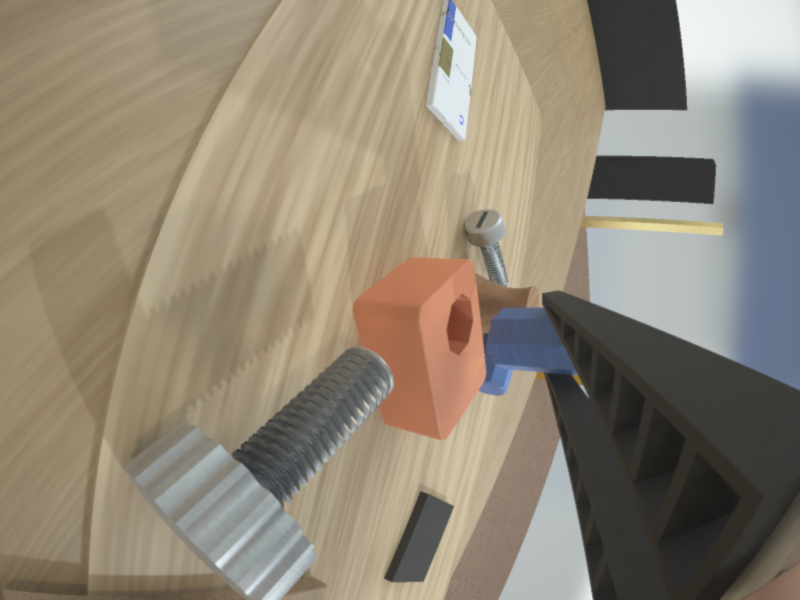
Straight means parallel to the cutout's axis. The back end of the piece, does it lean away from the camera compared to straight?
No
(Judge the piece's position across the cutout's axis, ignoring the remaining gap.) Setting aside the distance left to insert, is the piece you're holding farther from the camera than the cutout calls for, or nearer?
Farther
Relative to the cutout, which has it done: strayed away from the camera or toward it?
away
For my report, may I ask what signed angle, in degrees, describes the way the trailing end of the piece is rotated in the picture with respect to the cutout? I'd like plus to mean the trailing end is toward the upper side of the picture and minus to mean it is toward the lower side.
+4°
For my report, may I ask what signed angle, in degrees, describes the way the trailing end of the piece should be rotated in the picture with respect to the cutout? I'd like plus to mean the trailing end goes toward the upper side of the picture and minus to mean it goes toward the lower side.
-4°
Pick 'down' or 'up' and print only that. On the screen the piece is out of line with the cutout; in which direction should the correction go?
up
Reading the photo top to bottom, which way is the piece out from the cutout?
Toward the bottom
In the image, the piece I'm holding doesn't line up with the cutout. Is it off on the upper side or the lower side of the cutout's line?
lower
